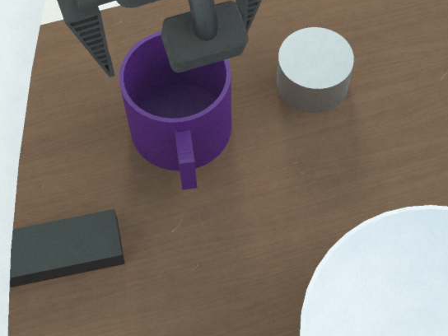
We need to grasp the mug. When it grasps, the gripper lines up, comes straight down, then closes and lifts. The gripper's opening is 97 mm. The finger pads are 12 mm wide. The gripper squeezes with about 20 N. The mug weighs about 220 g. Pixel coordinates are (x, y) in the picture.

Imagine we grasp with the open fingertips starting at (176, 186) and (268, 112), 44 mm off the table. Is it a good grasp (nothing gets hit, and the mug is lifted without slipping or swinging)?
Yes
